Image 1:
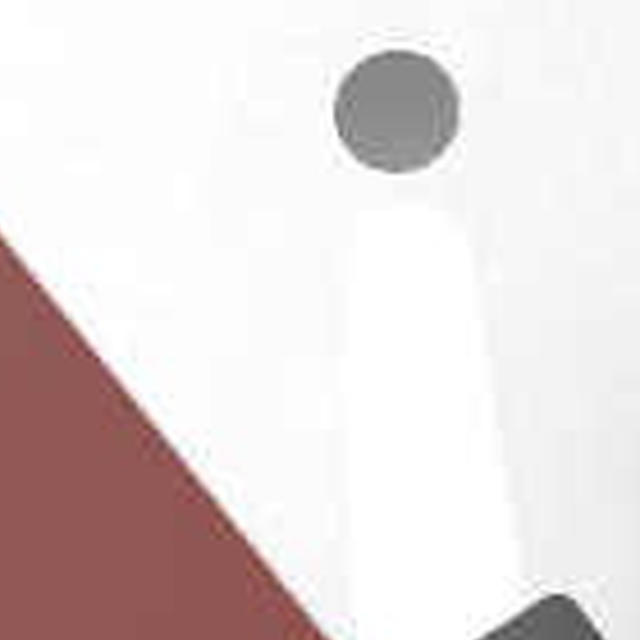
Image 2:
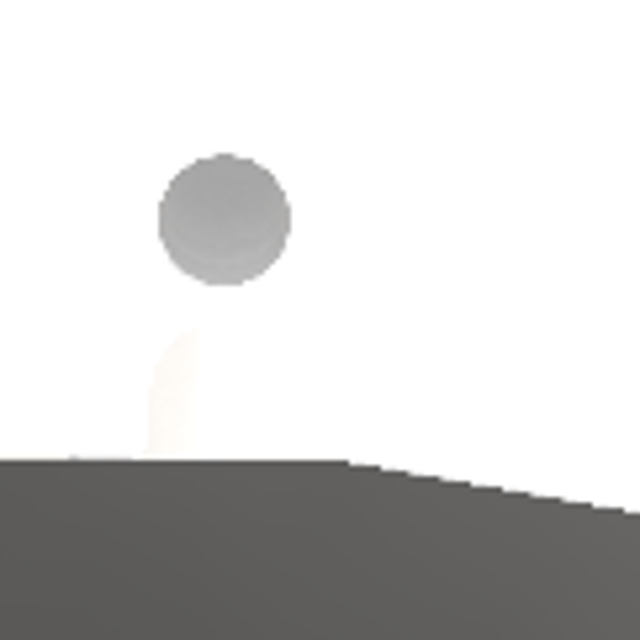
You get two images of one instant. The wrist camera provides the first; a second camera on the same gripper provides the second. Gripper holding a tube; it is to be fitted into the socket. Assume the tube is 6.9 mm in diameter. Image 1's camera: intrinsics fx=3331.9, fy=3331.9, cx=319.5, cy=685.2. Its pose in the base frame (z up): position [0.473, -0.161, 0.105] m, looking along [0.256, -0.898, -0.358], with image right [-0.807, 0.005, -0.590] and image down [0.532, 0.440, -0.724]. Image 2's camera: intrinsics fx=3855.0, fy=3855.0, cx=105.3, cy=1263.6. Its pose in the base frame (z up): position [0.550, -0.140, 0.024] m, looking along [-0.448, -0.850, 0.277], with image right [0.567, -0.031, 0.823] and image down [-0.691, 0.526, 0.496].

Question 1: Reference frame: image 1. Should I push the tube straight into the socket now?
Yes. It's lined up and straight, so guide it straight in.
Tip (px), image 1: [411, 270]
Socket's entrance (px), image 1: [397, 112]
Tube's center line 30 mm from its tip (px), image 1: [435, 514]
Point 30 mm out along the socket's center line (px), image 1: [413, 289]
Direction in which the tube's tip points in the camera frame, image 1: [-0.01, -0.44, 0.90]
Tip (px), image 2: [221, 393]
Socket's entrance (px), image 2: [224, 221]
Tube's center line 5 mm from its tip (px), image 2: [220, 429]
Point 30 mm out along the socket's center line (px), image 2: [221, 412]
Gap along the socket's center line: 27.3 mm
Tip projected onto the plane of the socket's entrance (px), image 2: [224, 221]
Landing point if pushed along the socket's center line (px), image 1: [397, 111]

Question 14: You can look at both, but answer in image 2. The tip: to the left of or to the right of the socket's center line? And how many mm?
0.0 mm

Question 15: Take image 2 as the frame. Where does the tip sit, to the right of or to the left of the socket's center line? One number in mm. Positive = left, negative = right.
0.0
